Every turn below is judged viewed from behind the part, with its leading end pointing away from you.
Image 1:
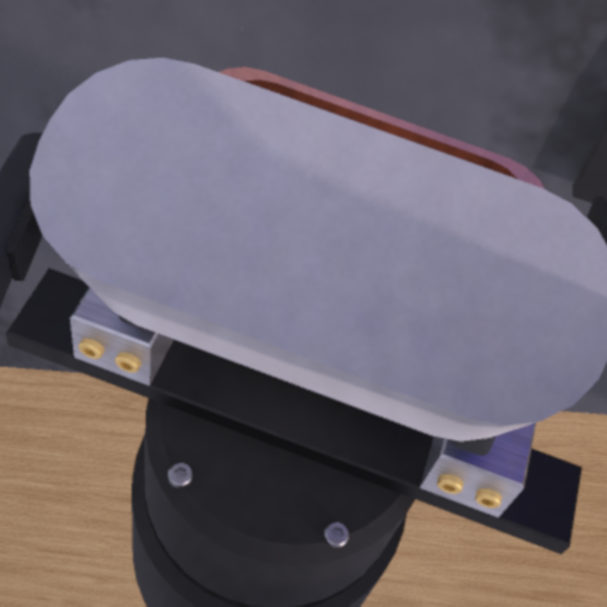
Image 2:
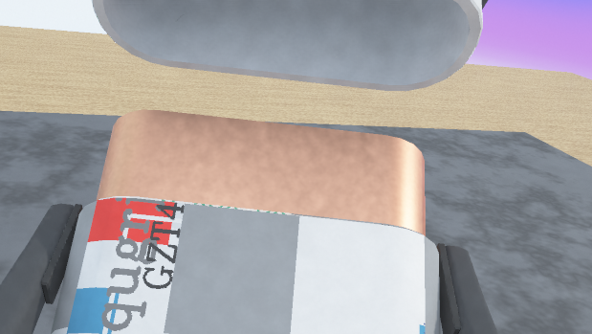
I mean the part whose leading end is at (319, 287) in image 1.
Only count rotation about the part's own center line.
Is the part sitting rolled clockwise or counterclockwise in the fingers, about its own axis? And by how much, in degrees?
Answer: clockwise, 14.0°
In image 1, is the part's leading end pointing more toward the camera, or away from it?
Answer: away
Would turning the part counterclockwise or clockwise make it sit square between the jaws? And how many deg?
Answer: counterclockwise, 14.0°
